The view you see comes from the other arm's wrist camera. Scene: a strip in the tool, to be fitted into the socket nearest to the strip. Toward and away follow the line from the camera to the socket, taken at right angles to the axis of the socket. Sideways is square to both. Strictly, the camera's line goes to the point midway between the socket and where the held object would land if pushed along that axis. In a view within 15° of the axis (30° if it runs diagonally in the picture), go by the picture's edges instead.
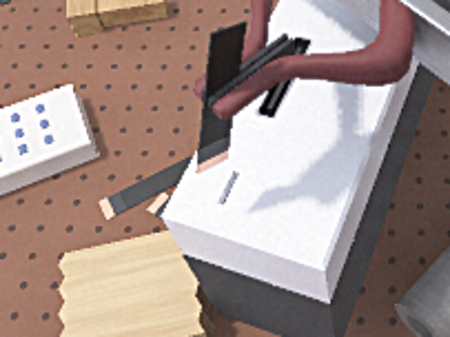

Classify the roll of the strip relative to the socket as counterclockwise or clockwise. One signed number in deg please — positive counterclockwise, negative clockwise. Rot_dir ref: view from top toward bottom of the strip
-25.0
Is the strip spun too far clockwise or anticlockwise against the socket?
clockwise
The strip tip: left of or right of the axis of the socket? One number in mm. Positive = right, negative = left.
-2.3
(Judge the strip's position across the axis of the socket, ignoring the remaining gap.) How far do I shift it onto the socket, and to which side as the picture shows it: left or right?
2.3 mm to the right
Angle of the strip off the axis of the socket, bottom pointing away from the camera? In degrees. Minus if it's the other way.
-9.5
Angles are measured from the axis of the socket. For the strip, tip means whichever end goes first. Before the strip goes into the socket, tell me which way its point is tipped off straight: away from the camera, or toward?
Toward
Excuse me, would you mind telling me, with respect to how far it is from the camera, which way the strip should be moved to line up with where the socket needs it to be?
Farther from the camera
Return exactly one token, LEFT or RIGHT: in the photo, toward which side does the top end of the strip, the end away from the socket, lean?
RIGHT
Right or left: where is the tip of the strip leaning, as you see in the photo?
left
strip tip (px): (212, 166)
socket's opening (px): (228, 187)
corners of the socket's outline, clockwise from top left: (233, 170), (239, 172), (223, 205), (217, 203)
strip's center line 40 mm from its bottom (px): (226, 51)
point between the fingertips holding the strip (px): (207, 103)
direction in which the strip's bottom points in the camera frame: [-0.22, 0.74, 0.63]
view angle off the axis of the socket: 29.5°
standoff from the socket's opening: 19.5 mm
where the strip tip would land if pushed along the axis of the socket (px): (224, 197)
